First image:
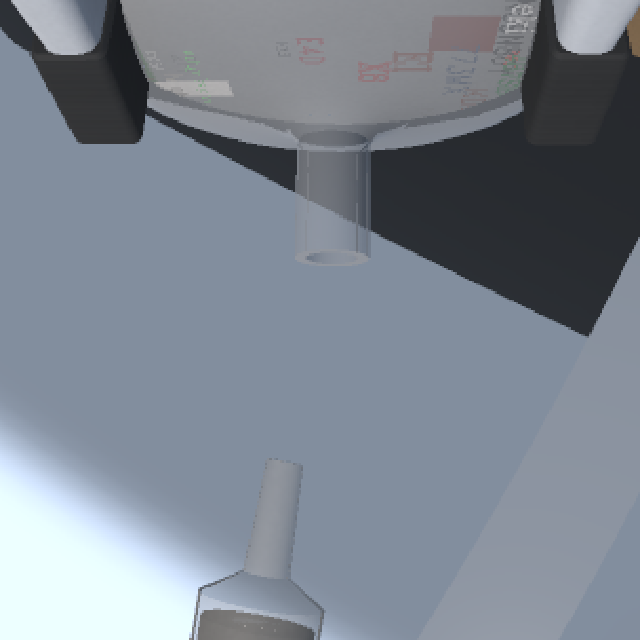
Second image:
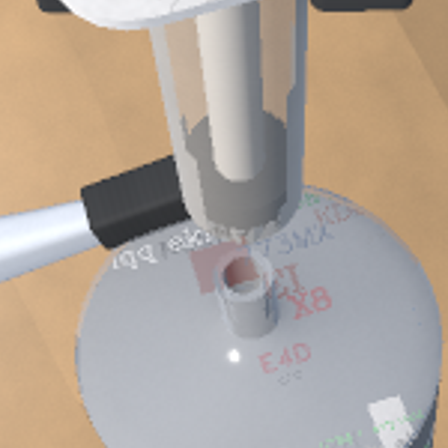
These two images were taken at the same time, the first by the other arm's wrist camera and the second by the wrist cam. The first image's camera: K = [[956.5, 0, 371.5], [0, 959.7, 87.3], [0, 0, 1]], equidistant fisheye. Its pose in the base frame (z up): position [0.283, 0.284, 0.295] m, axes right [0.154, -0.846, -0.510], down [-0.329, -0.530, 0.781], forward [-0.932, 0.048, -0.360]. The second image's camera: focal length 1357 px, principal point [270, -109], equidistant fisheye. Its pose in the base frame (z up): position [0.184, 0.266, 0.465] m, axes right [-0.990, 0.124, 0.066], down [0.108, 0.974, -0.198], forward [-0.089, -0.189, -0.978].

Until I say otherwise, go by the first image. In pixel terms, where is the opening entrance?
[331, 258]
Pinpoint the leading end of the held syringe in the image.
[285, 461]
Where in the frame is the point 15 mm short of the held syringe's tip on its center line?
[262, 594]
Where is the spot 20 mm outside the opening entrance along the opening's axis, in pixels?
[329, 438]
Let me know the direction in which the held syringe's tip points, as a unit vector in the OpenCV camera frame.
[0.16, -0.91, 0.38]
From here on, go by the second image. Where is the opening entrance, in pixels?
[243, 275]
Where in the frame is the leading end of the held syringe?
[246, 229]
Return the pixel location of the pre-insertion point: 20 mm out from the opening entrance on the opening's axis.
[229, 209]
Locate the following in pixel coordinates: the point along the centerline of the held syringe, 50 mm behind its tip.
[230, 53]
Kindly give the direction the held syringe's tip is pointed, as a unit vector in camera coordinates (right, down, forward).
[0.01, 0.54, 0.84]
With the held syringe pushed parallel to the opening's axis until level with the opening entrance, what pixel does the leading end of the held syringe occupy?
[260, 302]
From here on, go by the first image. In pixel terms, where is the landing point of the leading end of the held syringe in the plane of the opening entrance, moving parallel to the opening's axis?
[289, 260]
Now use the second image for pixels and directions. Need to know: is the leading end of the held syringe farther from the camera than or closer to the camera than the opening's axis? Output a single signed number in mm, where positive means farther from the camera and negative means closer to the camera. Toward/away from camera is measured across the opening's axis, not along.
-5
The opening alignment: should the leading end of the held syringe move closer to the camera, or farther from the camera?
Farther
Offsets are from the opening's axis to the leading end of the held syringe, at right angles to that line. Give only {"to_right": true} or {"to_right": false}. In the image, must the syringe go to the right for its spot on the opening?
{"to_right": false}
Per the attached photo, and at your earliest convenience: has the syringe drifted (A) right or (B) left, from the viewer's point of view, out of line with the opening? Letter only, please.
A
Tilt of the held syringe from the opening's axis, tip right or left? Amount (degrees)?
Left, 1.8°
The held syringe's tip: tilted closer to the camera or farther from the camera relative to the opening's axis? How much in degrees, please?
Farther, 8.8°
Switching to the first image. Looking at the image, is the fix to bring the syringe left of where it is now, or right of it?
The fix is to bring it right.
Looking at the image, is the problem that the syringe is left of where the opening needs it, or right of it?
It's left of it.
